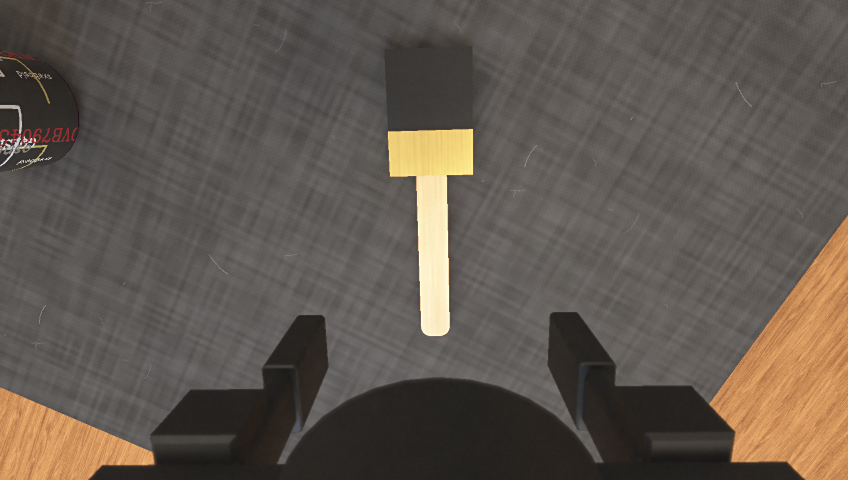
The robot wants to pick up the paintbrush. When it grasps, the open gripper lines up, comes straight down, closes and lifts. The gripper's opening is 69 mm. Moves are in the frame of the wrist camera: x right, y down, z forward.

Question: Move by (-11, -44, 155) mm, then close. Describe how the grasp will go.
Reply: It's held firmly, and lifts cleanly.

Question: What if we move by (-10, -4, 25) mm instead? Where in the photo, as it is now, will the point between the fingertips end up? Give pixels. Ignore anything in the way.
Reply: (407, 315)

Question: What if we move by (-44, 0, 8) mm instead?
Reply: (300, 336)
